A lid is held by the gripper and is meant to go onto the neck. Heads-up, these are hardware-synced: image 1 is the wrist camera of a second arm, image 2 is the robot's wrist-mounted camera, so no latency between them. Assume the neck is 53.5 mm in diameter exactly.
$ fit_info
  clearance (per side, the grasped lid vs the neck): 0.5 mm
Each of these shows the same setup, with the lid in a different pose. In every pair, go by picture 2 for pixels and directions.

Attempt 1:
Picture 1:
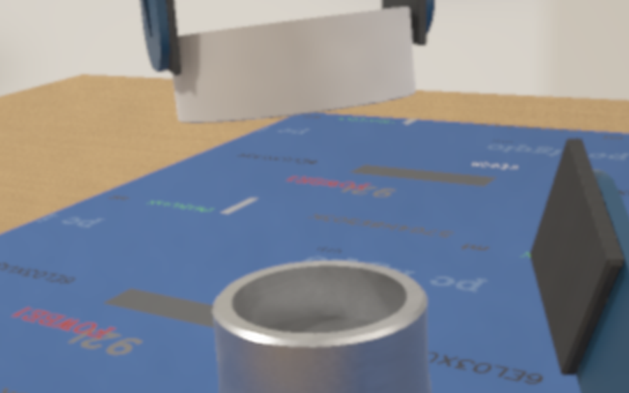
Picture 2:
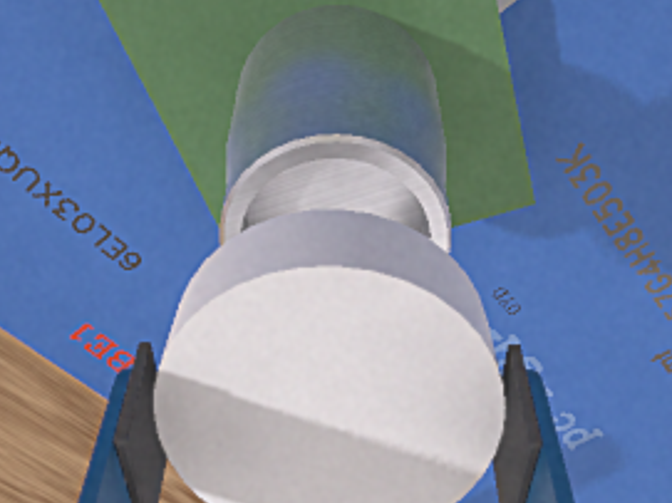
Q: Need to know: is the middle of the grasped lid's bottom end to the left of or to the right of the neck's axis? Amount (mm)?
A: left, 1 mm

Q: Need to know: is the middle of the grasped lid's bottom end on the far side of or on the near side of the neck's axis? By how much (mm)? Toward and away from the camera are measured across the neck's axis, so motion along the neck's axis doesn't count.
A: near side, 8 mm

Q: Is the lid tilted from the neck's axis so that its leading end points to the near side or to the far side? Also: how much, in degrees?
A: far side, 8.2 degrees
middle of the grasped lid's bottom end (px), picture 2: (331, 356)
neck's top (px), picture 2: (335, 246)
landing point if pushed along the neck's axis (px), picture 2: (333, 214)

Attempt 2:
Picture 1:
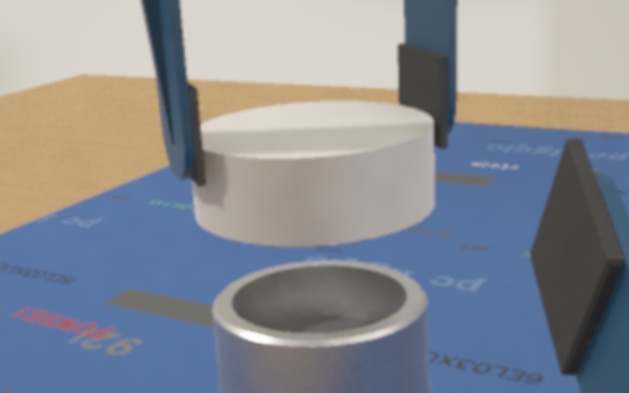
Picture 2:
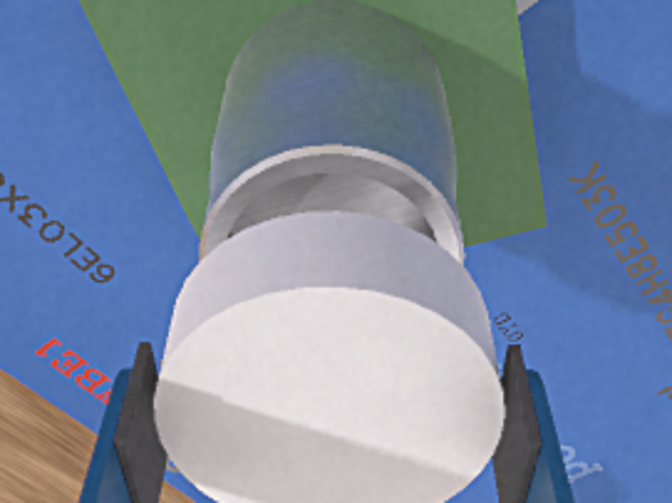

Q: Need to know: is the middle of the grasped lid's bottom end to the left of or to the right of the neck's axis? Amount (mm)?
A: 0 mm

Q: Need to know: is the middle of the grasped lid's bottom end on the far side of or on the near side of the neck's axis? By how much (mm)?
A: 0 mm

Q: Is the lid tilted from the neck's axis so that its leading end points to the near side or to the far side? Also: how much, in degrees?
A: 0.0 degrees
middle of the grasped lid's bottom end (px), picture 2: (330, 349)
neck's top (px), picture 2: (331, 271)
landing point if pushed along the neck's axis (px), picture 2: (331, 271)

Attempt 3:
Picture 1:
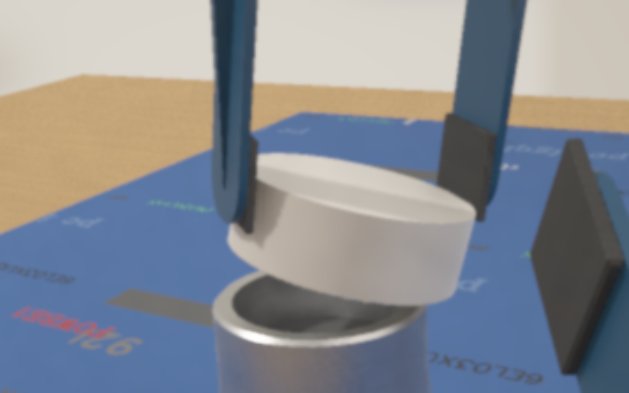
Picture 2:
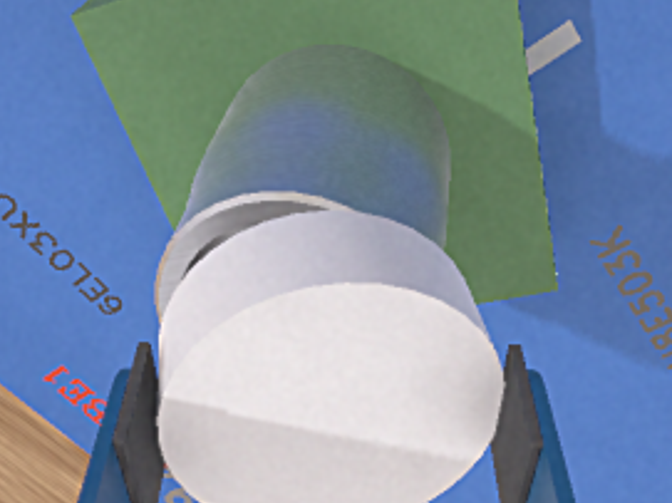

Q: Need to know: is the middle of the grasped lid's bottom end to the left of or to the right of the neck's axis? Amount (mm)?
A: right, 6 mm

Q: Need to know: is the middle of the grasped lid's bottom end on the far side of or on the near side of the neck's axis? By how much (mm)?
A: near side, 2 mm
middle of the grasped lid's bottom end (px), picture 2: (319, 350)
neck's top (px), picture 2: (291, 323)
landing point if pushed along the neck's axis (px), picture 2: (325, 324)

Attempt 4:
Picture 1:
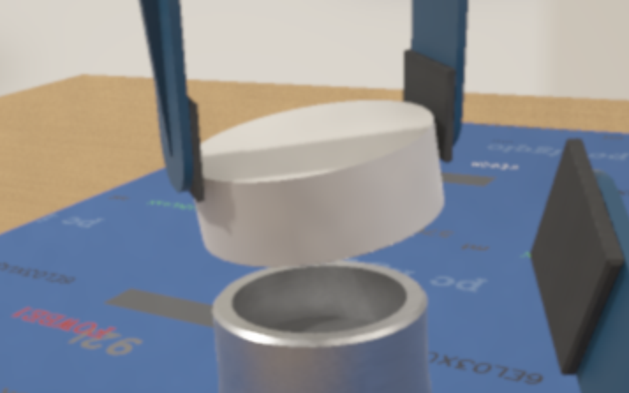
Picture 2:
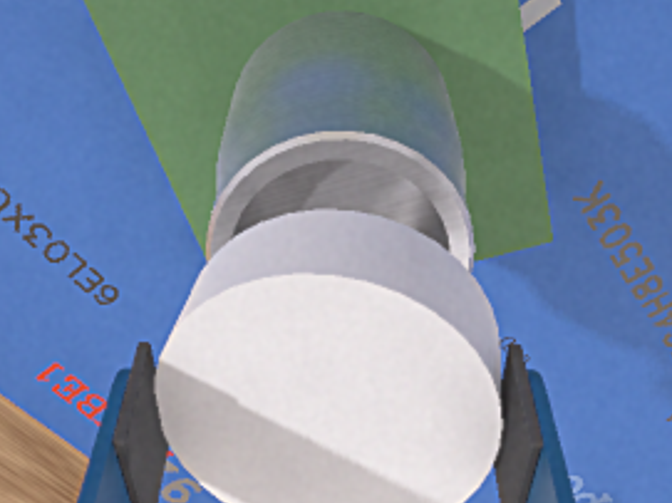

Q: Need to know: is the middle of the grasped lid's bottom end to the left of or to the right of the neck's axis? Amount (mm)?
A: 0 mm

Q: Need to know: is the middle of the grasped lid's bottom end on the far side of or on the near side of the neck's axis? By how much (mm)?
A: far side, 5 mm

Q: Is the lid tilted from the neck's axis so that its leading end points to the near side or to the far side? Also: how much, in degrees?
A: far side, 0.2 degrees
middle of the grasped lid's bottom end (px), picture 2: (340, 353)
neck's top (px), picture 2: (339, 265)
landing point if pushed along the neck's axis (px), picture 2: (340, 286)
